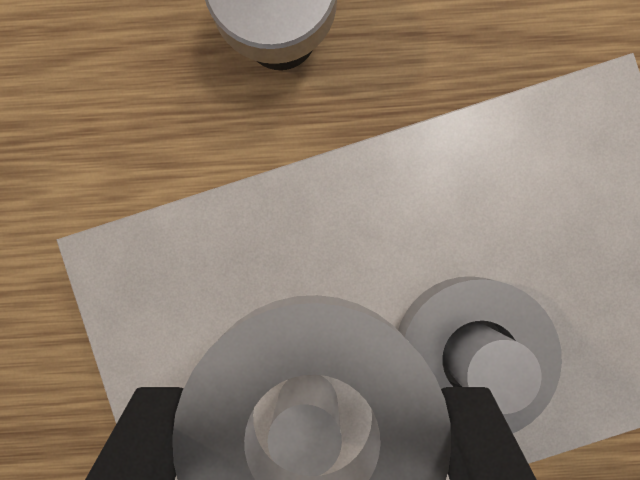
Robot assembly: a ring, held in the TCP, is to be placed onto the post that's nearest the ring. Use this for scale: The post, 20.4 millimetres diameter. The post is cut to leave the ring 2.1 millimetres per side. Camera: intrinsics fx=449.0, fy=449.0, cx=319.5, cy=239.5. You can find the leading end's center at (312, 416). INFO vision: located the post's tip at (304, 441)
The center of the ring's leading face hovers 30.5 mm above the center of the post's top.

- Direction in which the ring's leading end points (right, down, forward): [-0.01, 0.00, 1.00]
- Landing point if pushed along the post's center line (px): (314, 372)
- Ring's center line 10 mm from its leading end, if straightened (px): (311, 438)

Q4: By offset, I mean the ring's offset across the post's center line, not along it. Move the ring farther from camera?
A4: Yes

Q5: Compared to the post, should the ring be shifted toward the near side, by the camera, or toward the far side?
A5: Toward the far side, 19.0 mm.
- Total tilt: 1°
